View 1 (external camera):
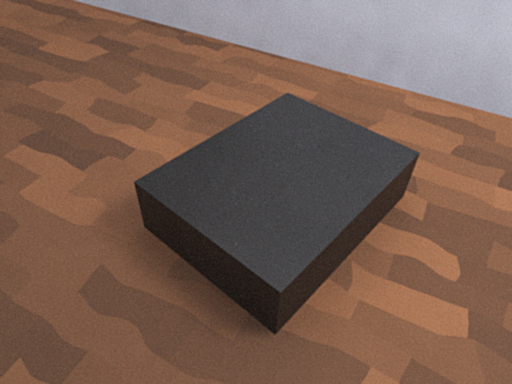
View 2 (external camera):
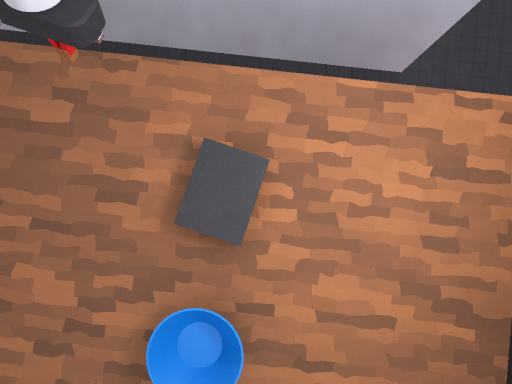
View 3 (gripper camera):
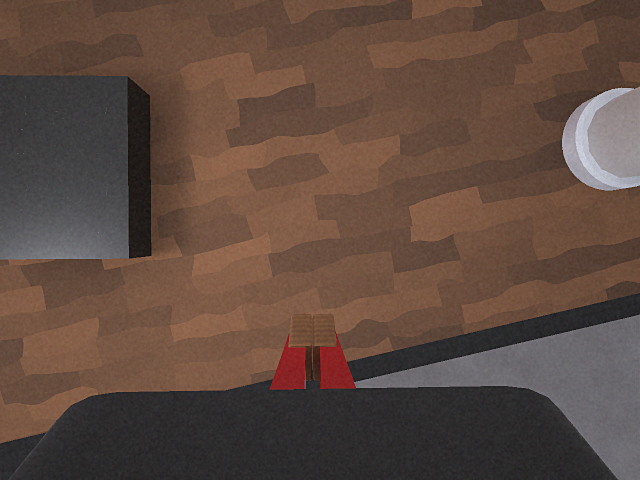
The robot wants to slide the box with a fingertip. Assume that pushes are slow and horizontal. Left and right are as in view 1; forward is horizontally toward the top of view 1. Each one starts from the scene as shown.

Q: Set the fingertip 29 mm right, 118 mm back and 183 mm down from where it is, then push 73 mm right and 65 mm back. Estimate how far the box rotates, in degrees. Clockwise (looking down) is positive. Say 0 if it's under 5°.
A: 24

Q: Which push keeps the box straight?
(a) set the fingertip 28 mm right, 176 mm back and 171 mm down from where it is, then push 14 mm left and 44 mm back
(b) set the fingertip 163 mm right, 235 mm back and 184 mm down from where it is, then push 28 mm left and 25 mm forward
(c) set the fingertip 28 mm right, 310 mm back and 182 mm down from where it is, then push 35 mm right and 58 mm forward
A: (c)

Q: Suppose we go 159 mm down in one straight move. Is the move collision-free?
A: Yes.

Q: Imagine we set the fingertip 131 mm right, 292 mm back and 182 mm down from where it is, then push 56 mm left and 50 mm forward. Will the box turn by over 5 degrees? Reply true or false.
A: true
